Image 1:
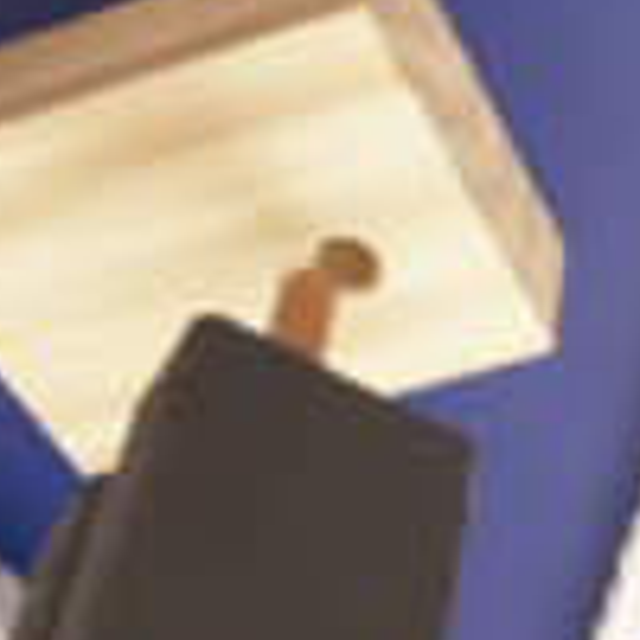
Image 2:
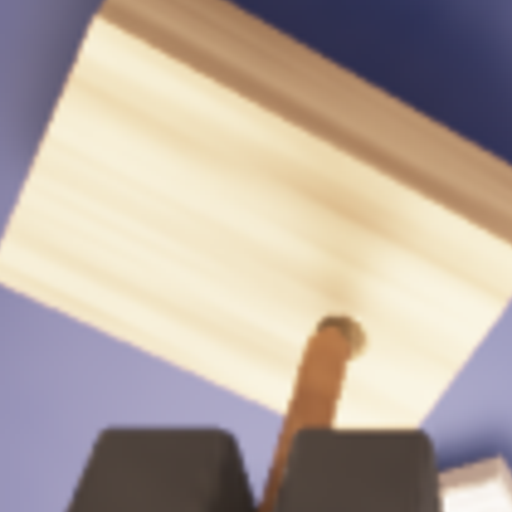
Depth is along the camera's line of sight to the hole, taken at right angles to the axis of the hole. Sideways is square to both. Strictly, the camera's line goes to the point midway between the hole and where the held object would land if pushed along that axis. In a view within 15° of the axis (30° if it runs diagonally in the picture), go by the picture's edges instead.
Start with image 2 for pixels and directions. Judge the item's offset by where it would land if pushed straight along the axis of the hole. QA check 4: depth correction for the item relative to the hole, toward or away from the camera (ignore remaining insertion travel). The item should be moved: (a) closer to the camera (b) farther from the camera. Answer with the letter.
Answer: b
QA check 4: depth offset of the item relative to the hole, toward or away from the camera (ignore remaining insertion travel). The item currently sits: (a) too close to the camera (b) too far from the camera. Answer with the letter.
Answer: a
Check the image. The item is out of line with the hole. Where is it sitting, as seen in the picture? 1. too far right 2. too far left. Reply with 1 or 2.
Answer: 2
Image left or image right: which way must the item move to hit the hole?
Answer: Image right
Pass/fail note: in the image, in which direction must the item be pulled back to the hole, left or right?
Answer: Right
